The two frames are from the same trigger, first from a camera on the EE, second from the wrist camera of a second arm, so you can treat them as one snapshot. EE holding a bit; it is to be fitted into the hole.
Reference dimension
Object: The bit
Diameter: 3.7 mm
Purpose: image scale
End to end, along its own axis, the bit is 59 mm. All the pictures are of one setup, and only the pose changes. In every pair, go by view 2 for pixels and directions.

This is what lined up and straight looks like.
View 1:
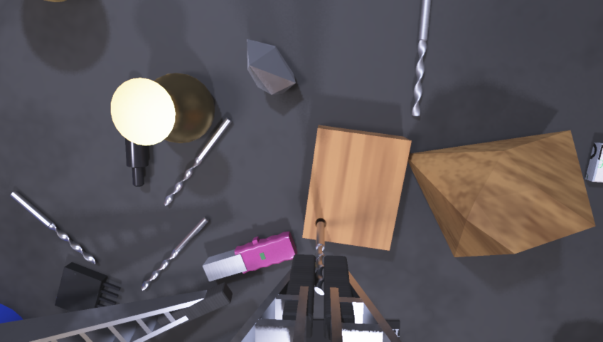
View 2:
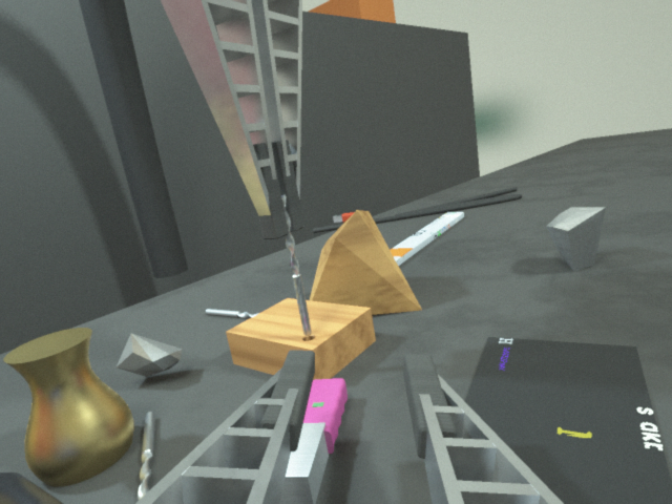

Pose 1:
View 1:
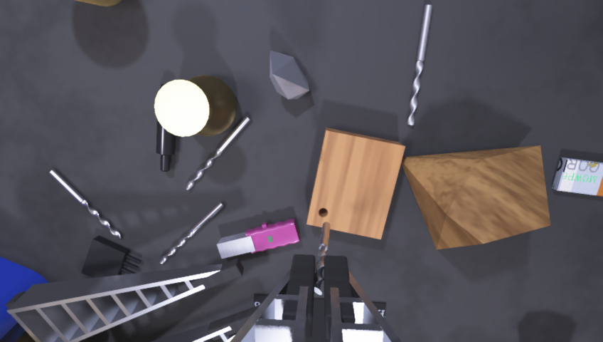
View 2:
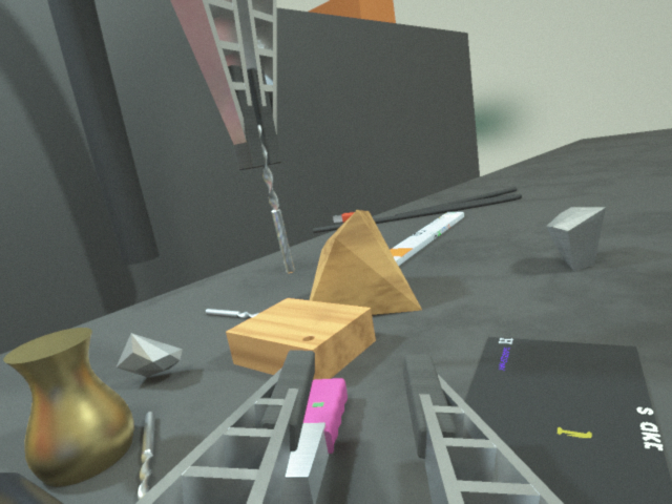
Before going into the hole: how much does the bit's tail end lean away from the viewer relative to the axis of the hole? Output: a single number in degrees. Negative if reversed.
-3

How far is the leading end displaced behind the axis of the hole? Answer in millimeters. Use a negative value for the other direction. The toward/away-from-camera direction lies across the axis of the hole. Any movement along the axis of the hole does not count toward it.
3.3
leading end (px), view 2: (290, 271)
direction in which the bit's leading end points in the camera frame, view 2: [0.19, 0.94, 0.29]
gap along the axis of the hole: 29.0 mm

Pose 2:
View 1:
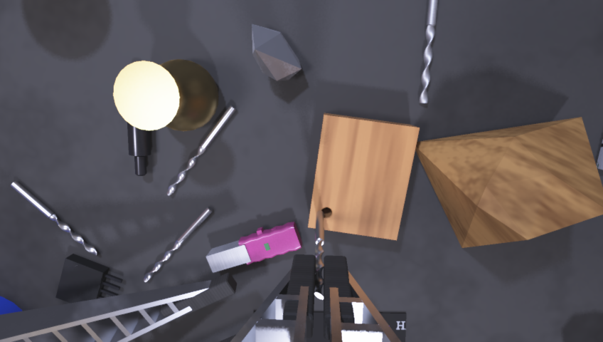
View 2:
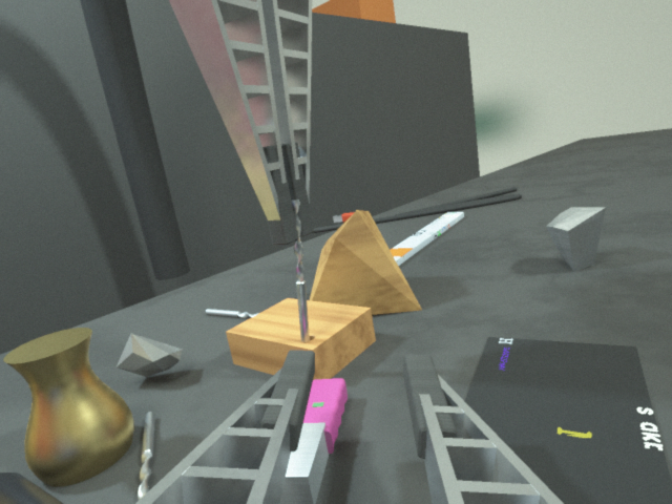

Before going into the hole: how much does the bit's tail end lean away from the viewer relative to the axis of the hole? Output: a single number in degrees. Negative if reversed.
-4

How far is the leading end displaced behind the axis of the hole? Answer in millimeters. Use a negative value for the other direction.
-2.8
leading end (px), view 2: (305, 340)
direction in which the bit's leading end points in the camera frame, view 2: [0.05, 0.95, 0.30]
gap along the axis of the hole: 0.3 mm

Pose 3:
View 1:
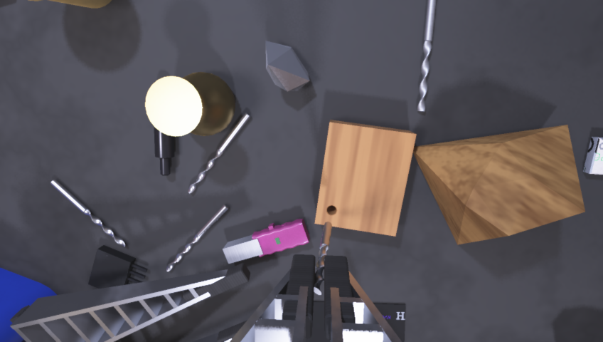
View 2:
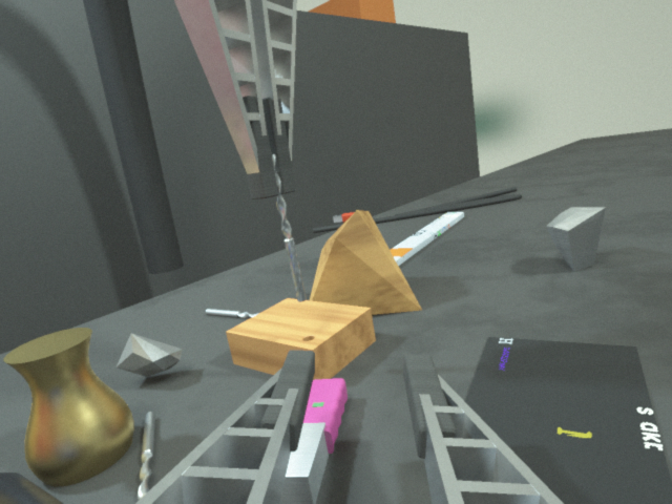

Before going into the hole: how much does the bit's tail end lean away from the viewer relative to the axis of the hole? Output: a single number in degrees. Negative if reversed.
-2

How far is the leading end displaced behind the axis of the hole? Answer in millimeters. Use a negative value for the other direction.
-2.1
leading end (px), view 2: (302, 300)
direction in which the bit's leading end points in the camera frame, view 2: [0.18, 0.95, 0.27]
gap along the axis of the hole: 17.6 mm
